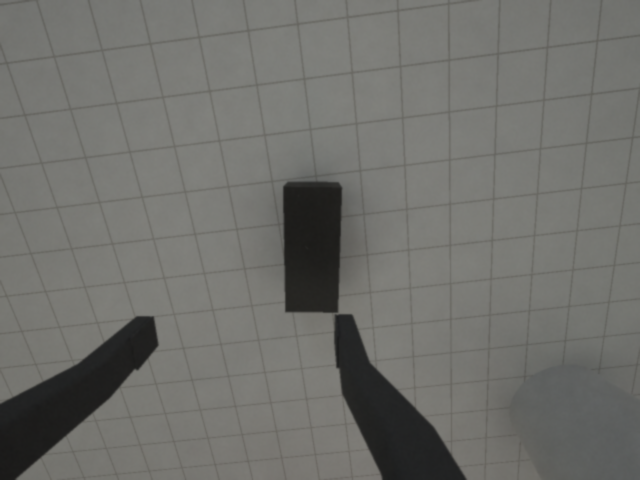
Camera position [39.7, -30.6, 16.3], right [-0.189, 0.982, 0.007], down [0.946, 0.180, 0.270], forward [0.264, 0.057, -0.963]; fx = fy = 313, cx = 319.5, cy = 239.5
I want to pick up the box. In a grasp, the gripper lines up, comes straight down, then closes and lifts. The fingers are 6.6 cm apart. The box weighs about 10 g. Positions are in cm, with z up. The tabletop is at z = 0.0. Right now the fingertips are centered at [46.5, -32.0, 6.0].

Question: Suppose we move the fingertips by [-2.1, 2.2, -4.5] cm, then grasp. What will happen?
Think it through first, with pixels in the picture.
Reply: Open fingertips: [248, 250] and [380, 249]
Their height above the table: 1.5 cm
Way in: clear.
The fingers overlap it by 1.2 cm from their tips.
Width at the pads: 2.5 cm
Once gripped, the pads press on it head-on.
Weight: about 10 g
Center of mass: [312, 245], 0.2 cm horizontally from the middle of where it's gripped
The pads can hold that.
Answer: It's held firmly, and lifts cleanly.

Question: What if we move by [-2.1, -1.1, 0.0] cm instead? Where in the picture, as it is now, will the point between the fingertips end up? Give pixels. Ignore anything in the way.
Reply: [222, 274]

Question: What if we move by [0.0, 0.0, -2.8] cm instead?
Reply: [259, 296]

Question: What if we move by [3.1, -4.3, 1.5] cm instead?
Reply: [99, 412]

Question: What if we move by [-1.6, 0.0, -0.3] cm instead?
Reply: [251, 287]

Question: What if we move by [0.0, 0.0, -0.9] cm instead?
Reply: [250, 317]

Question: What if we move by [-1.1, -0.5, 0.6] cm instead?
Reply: [230, 308]

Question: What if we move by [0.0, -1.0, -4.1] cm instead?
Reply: [244, 281]
